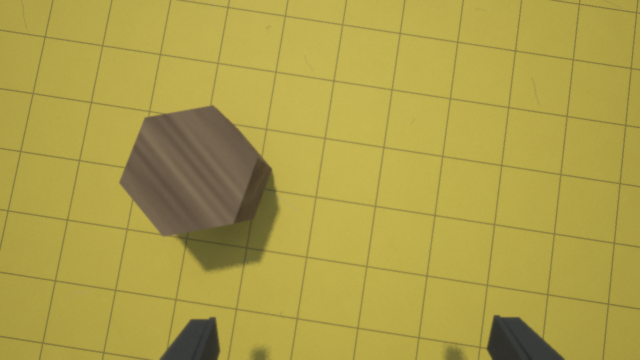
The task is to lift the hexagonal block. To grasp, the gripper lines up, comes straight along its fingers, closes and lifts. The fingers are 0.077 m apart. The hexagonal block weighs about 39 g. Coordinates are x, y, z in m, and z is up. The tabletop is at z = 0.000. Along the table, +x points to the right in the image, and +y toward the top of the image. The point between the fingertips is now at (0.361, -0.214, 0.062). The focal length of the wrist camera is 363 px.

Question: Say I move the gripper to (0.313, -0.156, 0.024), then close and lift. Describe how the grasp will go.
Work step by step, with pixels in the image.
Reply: Open fingertips: (127, 150) and (320, 149)
Their height above the table: 0.024 m
Way in: clear.
The fingers overlap it by 0.021 m from their tips.
Width at the pads: 0.047 m
Once gripped, the pads press on it head-on.
Weight: about 39 g
Center of mass: (206, 174)
The pads can hold that.
Answer: It's held firmly, and lifts cleanly.
